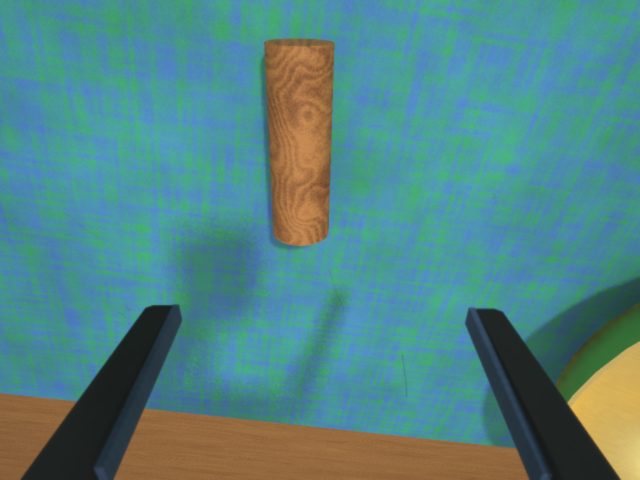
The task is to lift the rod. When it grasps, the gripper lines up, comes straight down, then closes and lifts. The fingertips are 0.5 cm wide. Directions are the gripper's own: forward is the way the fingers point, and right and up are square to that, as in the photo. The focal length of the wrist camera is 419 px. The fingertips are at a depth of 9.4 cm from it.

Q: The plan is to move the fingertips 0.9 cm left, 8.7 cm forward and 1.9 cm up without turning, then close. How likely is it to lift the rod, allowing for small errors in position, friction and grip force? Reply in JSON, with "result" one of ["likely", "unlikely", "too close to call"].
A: {"result": "likely"}

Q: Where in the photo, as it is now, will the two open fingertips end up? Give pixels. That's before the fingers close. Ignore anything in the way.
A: (216, 121) and (384, 122)

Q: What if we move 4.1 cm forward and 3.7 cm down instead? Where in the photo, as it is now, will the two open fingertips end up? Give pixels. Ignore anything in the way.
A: (232, 316) and (413, 318)

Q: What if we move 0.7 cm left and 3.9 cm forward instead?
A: (196, 226) and (406, 228)
